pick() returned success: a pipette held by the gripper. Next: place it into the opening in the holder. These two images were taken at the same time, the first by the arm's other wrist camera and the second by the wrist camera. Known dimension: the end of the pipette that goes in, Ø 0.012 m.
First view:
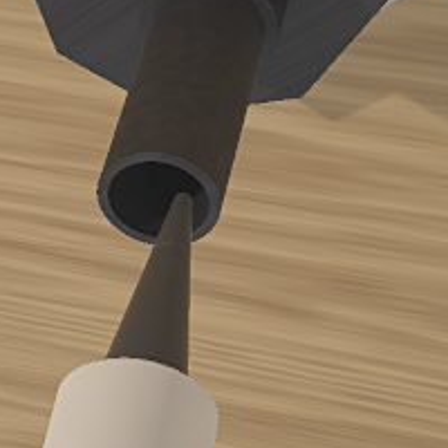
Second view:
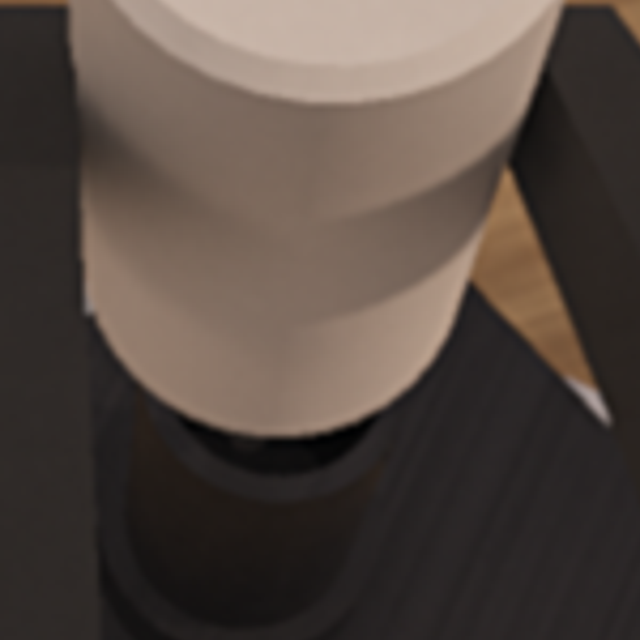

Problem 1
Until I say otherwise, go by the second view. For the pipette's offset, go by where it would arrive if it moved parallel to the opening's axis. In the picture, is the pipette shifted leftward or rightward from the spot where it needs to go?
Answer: It's shifted leftward.

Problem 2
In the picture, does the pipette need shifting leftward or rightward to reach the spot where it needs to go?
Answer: It needs shifting rightward.

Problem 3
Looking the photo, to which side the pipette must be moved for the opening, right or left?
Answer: Right

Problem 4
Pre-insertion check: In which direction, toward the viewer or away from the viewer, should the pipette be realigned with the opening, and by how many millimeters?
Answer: Away from the viewer, 6 mm

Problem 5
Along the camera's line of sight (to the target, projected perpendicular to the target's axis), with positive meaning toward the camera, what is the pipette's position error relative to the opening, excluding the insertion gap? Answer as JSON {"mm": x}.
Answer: {"mm": 6}

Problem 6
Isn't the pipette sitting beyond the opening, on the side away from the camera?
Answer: No

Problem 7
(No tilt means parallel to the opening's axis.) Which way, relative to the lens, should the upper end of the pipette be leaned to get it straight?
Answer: Away from the lens
